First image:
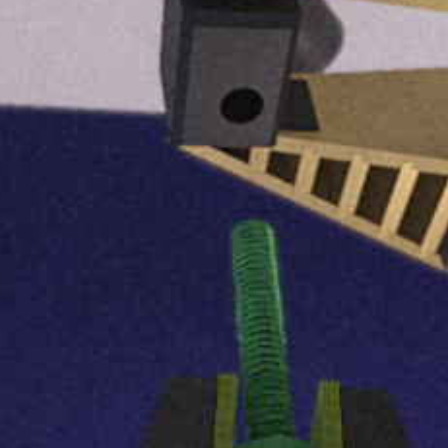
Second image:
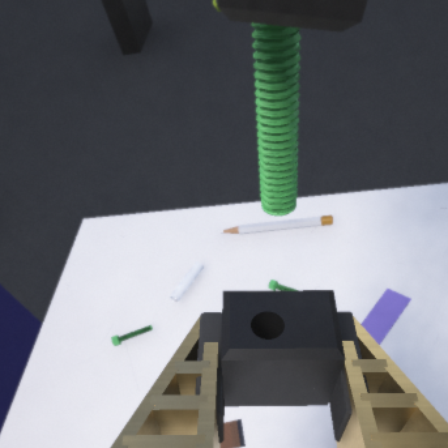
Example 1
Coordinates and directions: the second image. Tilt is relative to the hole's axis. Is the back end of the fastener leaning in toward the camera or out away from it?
away
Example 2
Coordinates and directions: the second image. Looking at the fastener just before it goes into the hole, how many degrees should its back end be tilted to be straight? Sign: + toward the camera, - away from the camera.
+4°
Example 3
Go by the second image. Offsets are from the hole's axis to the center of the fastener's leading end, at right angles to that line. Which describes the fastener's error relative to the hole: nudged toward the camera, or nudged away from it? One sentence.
It's nudged away from the camera.
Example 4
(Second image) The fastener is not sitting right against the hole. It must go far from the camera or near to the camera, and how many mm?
Near to the camera, by 3.3 mm.
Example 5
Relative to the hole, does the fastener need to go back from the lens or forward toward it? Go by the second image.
Forward toward the lens, 3.3 mm.
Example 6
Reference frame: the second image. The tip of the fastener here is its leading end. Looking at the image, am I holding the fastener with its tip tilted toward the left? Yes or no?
No
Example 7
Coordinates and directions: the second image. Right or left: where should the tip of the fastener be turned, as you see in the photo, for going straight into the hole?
left
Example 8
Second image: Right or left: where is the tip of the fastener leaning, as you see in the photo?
right
